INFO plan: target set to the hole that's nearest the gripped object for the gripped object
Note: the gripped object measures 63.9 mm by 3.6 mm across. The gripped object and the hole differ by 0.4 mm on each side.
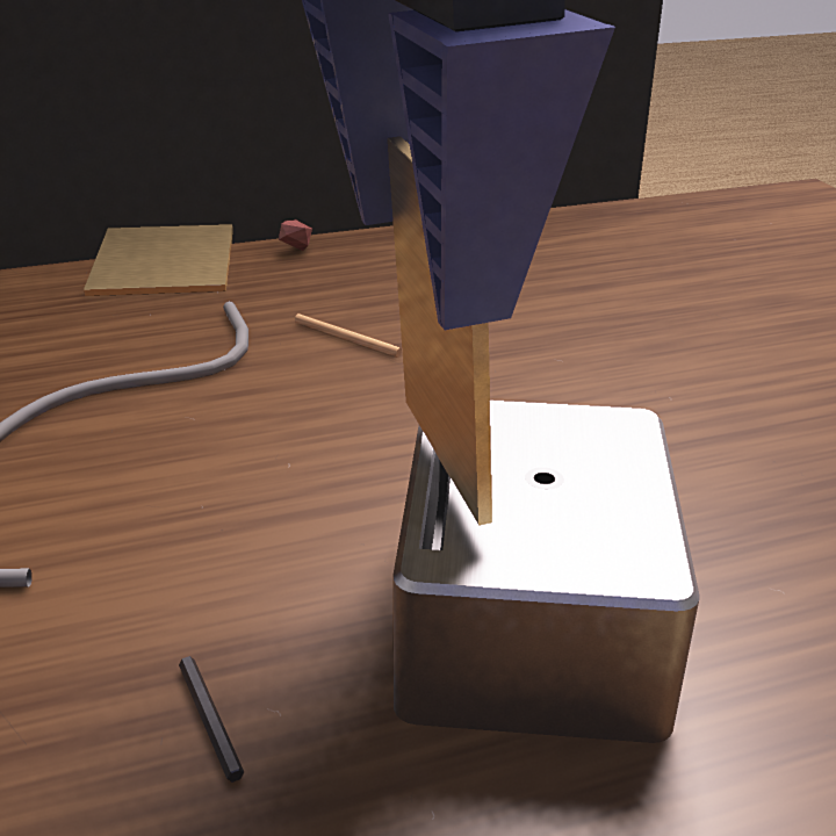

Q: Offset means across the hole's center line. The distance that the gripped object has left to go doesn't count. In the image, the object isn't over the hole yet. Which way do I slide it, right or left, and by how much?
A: Left, 1.2 mm
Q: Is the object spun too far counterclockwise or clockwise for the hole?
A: Counterclockwise
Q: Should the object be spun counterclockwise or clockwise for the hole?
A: Clockwise
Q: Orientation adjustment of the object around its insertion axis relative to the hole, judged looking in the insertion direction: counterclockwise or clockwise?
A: clockwise
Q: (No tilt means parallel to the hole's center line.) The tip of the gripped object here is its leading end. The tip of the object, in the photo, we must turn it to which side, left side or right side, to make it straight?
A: left
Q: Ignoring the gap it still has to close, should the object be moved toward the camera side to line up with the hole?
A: No
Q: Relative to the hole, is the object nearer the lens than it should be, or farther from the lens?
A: Nearer
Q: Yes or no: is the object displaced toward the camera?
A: Yes
